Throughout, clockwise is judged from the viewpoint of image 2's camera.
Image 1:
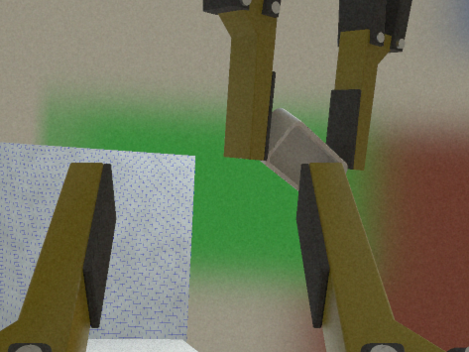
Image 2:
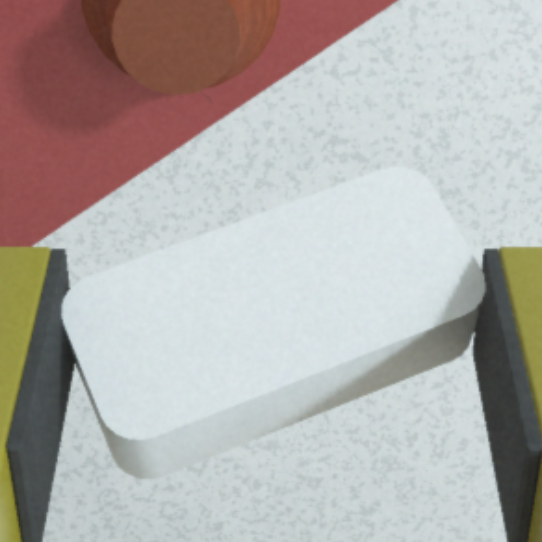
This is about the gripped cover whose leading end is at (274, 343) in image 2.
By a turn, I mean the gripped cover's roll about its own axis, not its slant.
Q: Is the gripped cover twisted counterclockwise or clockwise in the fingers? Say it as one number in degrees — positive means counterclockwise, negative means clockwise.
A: 23
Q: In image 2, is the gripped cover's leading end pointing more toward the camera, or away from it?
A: Away
